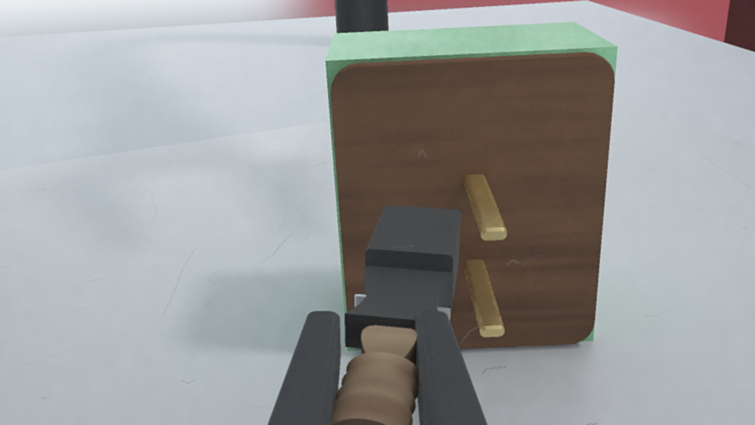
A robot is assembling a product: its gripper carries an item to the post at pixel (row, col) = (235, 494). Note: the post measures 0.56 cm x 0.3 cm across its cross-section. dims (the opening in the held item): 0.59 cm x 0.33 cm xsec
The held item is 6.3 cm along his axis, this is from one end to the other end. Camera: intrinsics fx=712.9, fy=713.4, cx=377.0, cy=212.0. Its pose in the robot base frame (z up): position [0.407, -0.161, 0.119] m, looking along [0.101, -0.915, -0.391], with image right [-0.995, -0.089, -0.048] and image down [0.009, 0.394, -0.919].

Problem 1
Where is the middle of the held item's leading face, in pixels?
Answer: (421, 236)
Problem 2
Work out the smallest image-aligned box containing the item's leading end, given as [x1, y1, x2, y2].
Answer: [384, 204, 461, 267]
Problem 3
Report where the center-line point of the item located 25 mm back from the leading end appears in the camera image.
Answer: (405, 295)
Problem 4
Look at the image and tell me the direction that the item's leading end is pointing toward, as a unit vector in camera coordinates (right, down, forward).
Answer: [0.17, -0.39, 0.91]
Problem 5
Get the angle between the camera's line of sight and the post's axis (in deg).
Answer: 26
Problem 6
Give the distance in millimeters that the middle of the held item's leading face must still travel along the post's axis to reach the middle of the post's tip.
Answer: 4 mm
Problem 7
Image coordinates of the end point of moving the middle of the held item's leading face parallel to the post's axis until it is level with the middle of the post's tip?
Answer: (420, 227)
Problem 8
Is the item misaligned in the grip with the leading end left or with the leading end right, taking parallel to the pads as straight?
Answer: right
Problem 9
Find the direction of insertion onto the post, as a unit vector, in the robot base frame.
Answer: [0.09, -1.00, 0.00]
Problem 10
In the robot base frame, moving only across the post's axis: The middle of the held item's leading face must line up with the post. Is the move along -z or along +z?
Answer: -z
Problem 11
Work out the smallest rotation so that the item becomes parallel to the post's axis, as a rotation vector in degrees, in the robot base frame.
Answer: [0, 0, 10]
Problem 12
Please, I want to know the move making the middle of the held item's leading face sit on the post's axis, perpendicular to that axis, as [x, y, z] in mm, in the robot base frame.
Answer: [-15.7, -1.4, -2.5]
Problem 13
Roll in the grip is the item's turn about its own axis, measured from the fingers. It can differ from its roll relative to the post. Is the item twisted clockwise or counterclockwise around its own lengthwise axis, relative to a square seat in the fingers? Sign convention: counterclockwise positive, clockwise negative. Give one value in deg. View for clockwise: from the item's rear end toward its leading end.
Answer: 0
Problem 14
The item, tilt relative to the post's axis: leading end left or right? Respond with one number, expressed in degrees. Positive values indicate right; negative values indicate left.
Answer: 10
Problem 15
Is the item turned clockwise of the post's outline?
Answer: Yes.
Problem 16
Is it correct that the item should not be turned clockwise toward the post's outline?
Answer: Yes
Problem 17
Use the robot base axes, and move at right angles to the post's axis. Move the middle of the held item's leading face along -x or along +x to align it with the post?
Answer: -x
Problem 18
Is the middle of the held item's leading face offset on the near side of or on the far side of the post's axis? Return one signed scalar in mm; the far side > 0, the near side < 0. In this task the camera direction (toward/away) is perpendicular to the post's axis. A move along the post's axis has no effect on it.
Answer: -6
